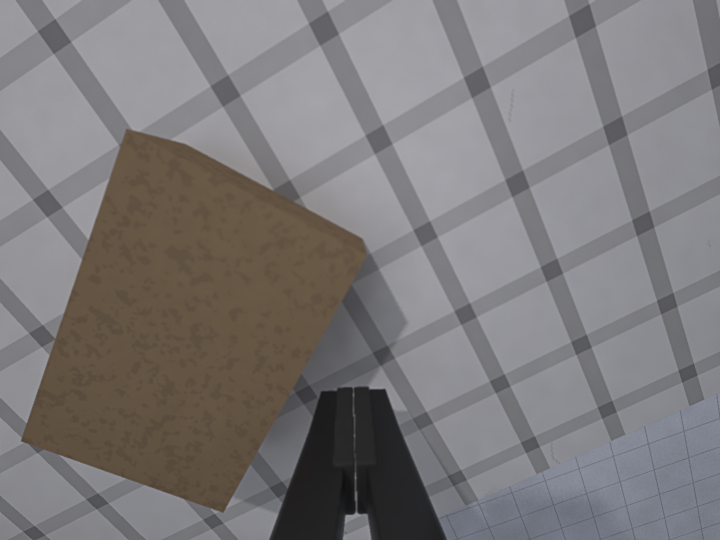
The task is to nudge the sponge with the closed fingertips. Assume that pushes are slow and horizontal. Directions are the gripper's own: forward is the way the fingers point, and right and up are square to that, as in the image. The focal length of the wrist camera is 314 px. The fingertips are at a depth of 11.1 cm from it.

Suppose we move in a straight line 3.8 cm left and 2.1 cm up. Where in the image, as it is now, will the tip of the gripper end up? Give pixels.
[237, 358]

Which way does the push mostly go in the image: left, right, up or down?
left

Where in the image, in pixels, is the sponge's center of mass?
[204, 332]

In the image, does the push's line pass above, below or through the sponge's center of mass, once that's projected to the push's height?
Through it

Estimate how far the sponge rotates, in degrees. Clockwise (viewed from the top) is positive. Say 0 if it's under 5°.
0

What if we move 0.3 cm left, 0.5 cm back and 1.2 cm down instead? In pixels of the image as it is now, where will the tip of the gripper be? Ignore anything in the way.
[347, 446]
